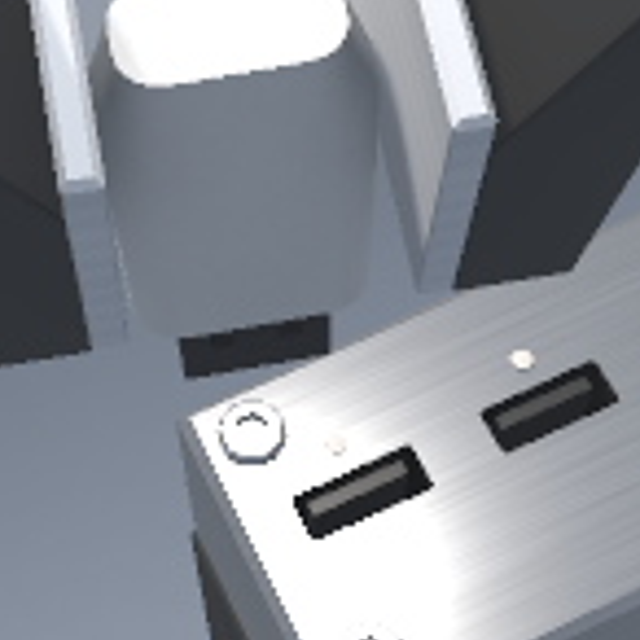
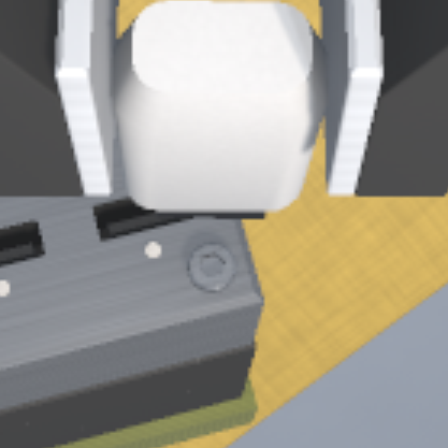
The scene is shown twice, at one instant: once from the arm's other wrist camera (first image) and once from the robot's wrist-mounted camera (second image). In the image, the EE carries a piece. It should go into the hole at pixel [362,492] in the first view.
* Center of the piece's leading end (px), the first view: (253, 344)
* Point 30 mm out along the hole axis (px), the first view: (367, 339)
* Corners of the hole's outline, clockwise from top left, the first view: (288, 498), (409, 442), (435, 487), (312, 544)
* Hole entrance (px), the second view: (143, 212)
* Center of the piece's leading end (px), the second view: (211, 199)
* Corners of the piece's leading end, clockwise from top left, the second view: (157, 179), (265, 180), (265, 219), (156, 218)
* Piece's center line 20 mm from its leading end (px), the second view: (215, 139)
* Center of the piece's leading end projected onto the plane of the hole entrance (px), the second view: (207, 251)
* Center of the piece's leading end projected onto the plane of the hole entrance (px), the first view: (263, 458)
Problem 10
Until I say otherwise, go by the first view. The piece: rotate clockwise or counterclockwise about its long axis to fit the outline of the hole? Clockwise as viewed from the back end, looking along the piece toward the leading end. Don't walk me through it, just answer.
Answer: Counterclockwise
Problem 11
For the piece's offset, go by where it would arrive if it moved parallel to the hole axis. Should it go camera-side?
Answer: Yes.
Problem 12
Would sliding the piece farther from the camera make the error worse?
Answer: Yes
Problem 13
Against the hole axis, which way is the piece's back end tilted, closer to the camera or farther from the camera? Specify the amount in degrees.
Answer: 0 degrees
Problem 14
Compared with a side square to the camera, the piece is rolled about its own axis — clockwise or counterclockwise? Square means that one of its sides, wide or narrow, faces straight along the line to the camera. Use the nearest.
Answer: Counterclockwise
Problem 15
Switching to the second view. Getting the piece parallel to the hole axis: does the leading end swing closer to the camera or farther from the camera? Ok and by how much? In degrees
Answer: 0 degrees
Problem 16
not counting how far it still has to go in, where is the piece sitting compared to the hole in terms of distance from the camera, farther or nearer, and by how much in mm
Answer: nearer, 5.3 mm
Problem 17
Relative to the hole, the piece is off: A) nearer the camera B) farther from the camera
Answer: A
